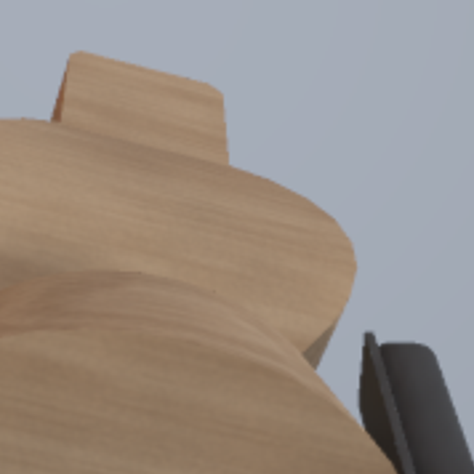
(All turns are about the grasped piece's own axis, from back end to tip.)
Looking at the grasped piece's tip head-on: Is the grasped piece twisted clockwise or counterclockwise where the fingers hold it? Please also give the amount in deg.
Counterclockwise, 15.6 deg
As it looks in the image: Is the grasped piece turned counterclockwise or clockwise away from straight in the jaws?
Clockwise
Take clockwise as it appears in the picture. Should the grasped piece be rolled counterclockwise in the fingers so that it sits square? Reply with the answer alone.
Yes
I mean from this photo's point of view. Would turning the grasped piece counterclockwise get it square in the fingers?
Yes
